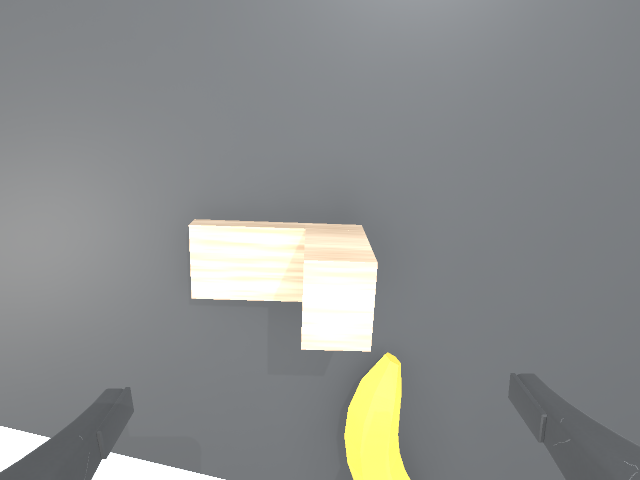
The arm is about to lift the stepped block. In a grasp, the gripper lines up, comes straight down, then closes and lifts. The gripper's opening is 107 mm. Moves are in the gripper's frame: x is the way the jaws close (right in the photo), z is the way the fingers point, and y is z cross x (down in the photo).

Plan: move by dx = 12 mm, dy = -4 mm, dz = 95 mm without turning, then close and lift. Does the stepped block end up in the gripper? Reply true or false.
true

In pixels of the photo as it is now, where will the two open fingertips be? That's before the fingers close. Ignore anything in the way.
[230, 269] and [453, 262]
